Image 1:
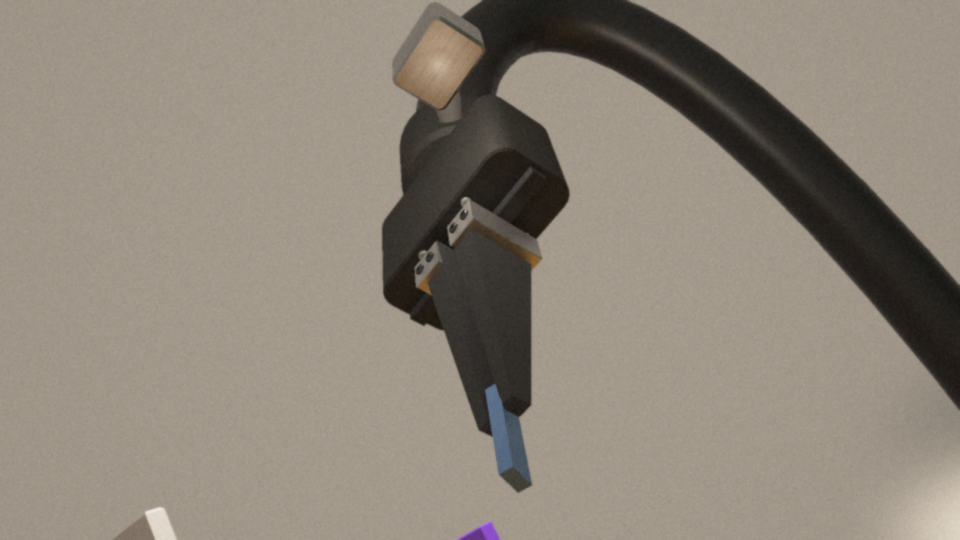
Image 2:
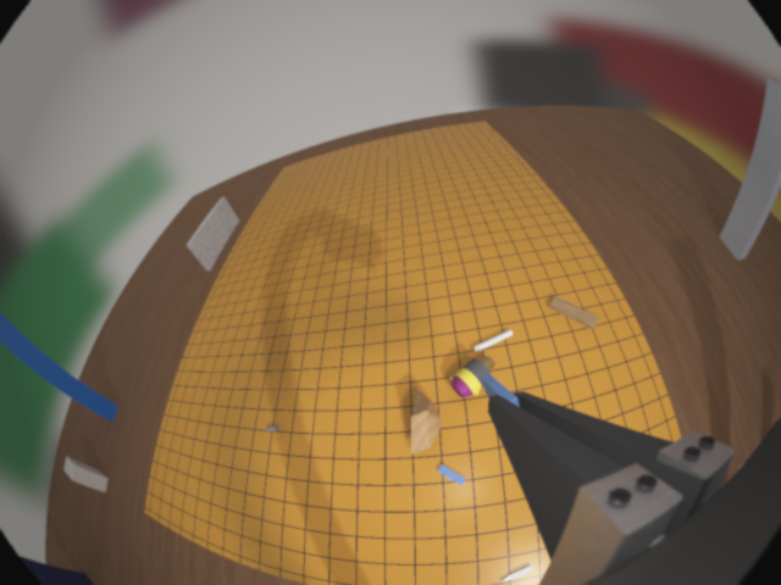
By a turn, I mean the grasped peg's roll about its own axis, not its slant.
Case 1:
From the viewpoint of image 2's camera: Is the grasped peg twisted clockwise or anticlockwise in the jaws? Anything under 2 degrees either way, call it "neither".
Anticlockwise

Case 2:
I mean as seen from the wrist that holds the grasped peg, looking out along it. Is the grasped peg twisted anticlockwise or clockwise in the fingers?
Anticlockwise

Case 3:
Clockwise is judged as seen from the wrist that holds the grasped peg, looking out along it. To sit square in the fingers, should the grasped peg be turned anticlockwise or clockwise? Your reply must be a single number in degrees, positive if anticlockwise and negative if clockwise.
-18

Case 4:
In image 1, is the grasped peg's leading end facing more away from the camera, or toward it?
Toward

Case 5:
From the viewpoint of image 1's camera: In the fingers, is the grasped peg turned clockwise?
Yes
